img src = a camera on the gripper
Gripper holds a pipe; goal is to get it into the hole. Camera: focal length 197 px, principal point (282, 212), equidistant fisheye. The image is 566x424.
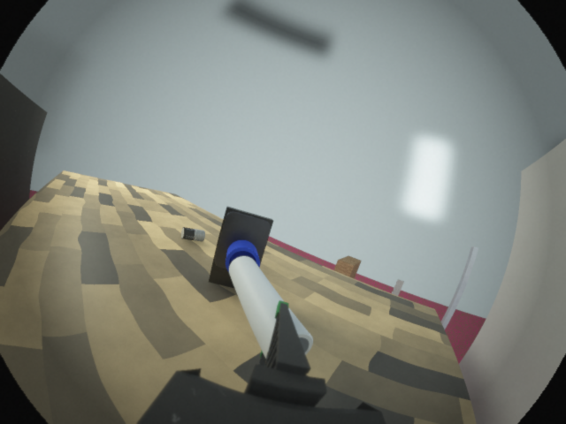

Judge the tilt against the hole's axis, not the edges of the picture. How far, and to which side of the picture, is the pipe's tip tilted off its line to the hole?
11° to the left

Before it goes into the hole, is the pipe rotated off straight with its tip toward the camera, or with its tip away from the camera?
It's rotated with its tip toward the camera.

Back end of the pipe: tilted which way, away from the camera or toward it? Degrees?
Away from the camera, 4°

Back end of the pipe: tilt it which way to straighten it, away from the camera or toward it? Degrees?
Toward the camera, 4°
